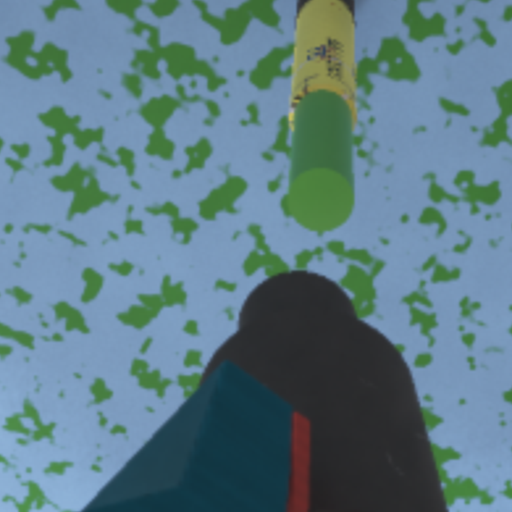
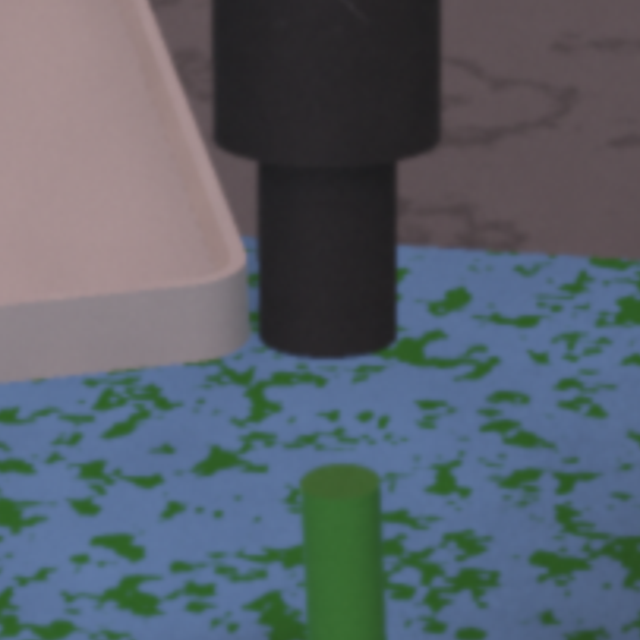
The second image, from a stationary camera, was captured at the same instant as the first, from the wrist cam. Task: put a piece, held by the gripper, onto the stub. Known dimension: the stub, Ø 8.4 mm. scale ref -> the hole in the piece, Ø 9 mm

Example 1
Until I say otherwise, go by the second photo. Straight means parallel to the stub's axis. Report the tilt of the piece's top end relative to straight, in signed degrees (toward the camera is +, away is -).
-7°
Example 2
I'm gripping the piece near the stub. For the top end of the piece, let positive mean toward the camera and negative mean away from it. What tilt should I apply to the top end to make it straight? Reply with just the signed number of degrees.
7
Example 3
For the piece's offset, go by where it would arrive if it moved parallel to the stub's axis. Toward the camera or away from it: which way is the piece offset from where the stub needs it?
Toward
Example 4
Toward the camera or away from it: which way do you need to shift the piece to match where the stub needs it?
Away
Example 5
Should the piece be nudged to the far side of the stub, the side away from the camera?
Yes
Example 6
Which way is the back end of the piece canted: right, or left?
It's canted right.
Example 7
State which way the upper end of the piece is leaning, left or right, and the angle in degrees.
Right, 2 degrees
